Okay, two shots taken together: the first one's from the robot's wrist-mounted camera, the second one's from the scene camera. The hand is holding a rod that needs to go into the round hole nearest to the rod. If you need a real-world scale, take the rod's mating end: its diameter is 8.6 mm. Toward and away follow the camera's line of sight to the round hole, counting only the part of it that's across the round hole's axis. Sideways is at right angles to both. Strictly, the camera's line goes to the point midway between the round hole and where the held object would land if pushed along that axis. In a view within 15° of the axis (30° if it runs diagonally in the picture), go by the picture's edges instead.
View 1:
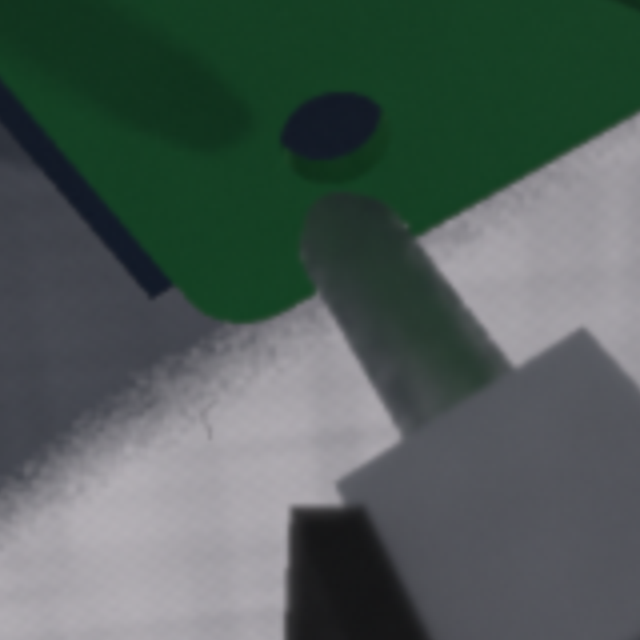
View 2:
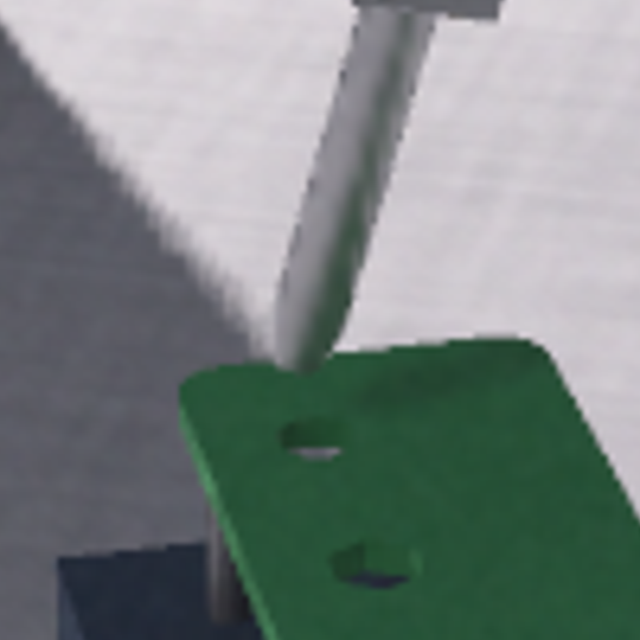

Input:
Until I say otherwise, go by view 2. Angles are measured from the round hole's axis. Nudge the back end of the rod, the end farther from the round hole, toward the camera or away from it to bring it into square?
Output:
Away from it

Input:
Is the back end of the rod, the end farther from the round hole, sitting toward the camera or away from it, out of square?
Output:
Toward the camera

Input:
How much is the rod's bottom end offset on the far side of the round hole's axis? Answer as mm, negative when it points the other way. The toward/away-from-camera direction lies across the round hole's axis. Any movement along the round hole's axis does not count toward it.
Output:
2

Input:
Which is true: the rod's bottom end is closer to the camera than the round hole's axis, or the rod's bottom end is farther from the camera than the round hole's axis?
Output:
Farther

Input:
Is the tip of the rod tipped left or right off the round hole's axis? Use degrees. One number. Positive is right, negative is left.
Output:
-15

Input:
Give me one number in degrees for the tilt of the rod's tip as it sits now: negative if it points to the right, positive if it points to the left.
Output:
+15°
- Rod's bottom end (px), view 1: [339, 225]
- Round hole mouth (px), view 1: [335, 138]
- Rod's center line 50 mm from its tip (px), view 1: [522, 499]
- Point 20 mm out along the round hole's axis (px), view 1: [385, 277]
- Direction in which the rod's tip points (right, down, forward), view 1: [-0.01, -0.23, 0.97]
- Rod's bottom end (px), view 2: [296, 358]
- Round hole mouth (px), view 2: [317, 437]
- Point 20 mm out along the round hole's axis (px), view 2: [314, 277]
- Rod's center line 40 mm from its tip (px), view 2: [383, 63]
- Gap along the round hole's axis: 9 mm
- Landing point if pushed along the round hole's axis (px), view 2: [298, 428]
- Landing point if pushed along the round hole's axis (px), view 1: [319, 167]
